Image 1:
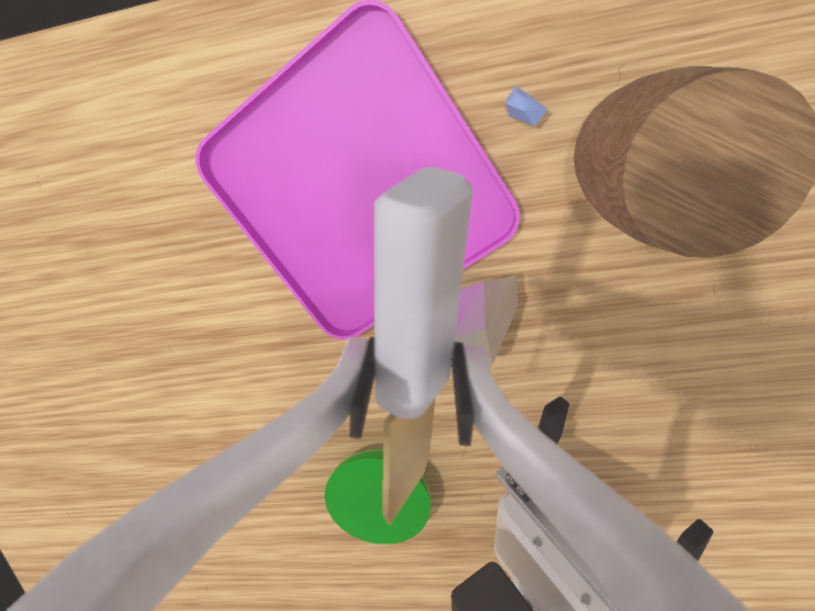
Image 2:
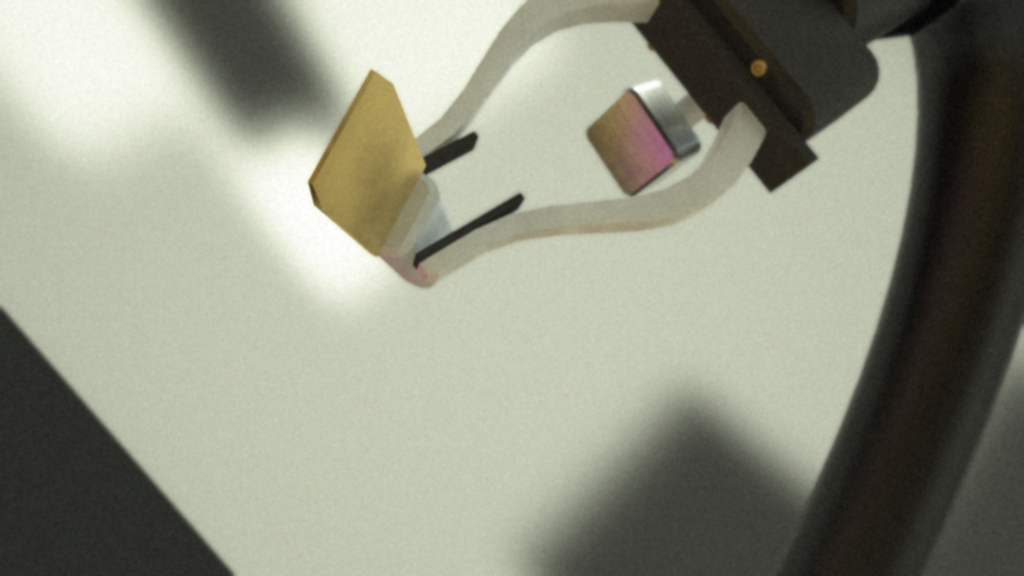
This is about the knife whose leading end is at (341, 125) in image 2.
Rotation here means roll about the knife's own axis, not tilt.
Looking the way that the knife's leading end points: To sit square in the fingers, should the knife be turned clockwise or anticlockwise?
anticlockwise

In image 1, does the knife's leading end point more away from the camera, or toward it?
away

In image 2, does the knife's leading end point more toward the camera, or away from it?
toward
